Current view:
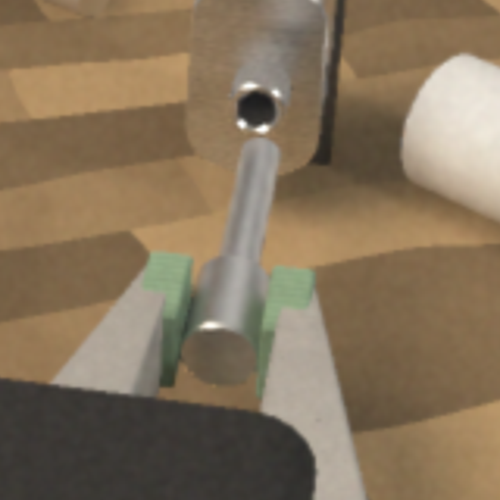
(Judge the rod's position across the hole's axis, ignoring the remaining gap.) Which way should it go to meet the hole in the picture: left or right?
Left
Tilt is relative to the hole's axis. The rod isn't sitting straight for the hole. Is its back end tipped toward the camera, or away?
Away
